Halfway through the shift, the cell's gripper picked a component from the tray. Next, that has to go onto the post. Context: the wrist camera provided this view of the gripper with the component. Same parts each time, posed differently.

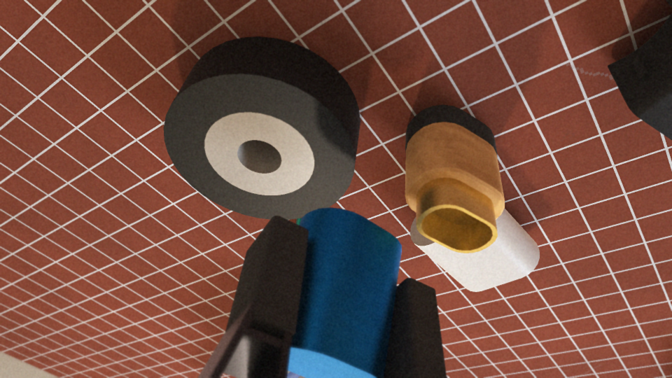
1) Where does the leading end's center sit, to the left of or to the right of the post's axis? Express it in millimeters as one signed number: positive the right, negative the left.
-25.2

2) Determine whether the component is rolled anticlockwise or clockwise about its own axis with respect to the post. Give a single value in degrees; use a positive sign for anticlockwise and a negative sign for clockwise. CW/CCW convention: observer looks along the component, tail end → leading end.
-8

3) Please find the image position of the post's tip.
(456, 230)

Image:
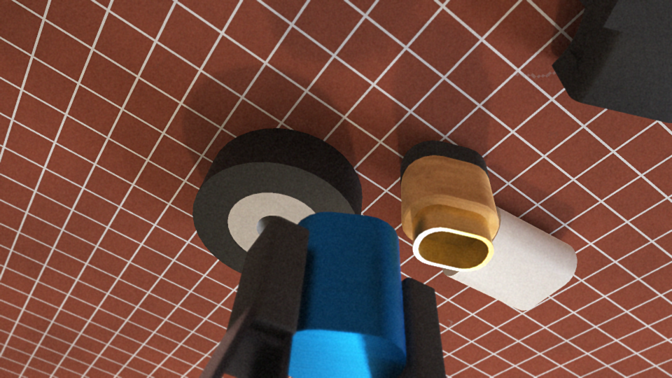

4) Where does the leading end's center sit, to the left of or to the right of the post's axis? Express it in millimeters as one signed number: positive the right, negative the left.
-26.7

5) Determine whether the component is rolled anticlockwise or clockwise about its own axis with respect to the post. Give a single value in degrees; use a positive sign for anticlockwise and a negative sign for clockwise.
+7

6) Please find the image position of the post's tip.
(453, 250)

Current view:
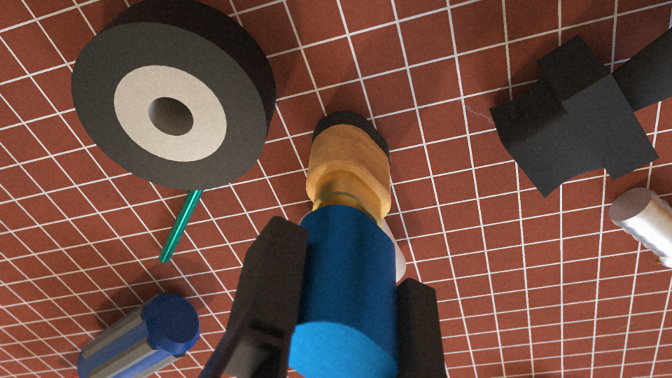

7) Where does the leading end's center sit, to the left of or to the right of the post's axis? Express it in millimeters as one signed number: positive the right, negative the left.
+0.2

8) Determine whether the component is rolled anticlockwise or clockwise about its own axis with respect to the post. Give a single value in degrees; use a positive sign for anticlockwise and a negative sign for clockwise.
-2

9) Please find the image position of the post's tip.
(347, 219)

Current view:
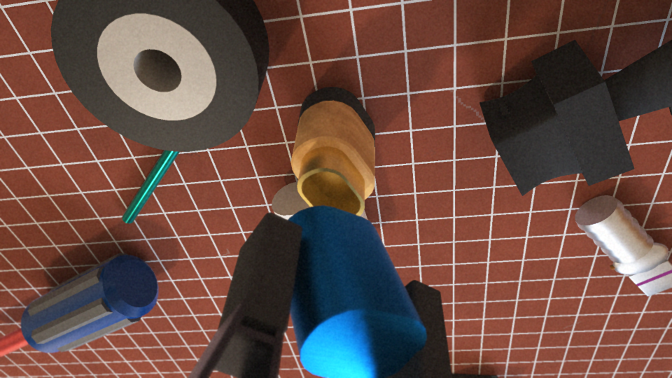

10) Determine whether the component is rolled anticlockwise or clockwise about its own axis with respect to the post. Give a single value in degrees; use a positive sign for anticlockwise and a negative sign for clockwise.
+26

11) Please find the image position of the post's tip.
(331, 197)

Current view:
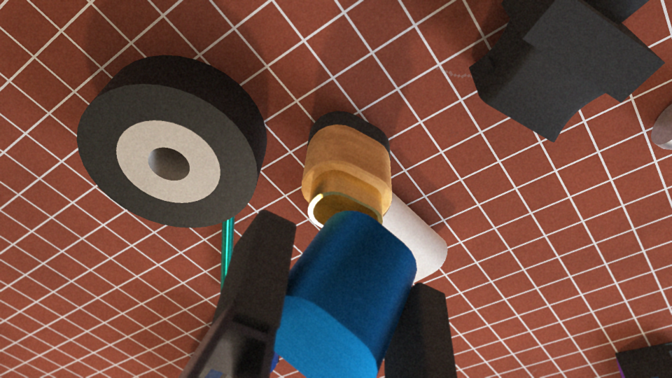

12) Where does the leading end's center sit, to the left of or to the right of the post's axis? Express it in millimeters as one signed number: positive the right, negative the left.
+6.0

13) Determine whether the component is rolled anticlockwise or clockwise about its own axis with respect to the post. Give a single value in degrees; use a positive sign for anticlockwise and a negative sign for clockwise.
-1

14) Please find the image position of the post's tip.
(345, 217)

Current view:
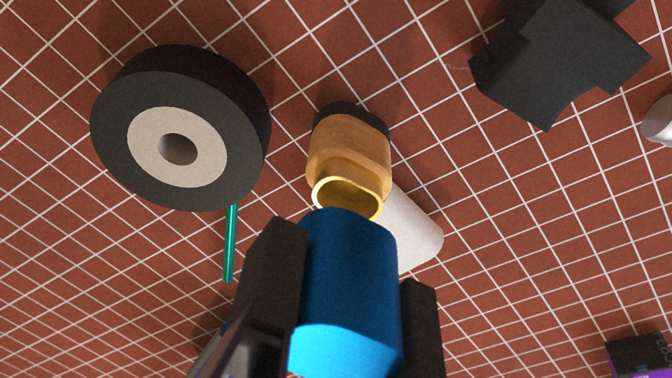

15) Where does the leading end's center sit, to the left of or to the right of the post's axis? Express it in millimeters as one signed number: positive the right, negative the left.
0.0

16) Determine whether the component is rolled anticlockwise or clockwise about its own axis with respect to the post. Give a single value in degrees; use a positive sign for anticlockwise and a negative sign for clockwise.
0

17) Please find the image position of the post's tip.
(347, 201)

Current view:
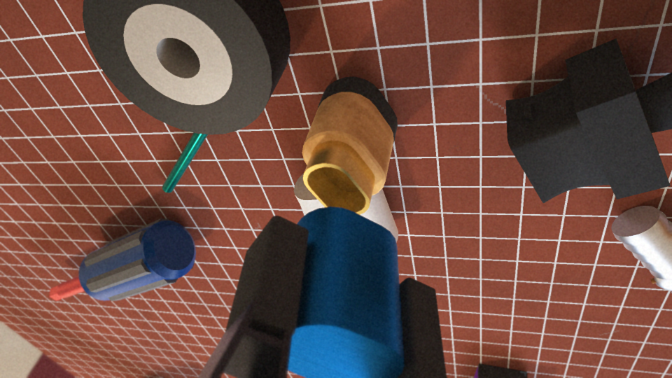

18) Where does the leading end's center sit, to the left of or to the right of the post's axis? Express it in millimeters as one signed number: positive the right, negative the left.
+5.5

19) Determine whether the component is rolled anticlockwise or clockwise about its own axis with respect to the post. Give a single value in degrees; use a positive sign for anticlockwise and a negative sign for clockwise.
+24

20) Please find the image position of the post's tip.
(336, 191)
